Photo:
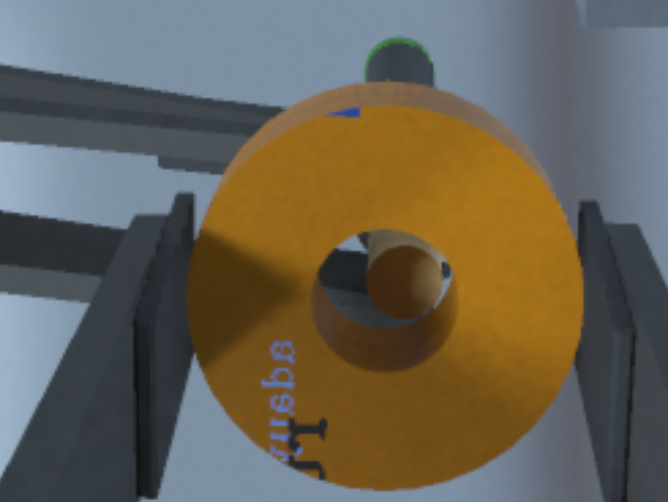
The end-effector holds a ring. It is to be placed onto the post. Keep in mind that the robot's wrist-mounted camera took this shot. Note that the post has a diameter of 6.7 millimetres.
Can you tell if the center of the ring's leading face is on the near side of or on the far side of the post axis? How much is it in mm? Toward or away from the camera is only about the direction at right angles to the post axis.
2 mm to the near side
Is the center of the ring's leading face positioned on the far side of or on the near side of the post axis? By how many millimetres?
2 mm to the near side
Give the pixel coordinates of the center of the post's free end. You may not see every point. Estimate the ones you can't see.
(404, 282)
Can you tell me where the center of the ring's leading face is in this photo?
(385, 262)
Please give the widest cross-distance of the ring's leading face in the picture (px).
367
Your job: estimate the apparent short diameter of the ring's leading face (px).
354
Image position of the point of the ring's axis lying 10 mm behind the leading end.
(385, 294)
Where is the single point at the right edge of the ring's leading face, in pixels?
(568, 260)
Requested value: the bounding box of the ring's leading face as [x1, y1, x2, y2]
[203, 82, 567, 437]
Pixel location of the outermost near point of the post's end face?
(404, 245)
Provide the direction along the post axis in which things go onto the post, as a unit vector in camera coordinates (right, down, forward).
[0.01, -0.15, 0.99]
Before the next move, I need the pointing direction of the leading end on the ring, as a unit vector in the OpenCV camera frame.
[0.01, -0.15, 0.99]
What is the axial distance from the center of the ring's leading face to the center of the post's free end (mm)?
0
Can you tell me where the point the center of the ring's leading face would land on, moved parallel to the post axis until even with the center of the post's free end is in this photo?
(385, 261)
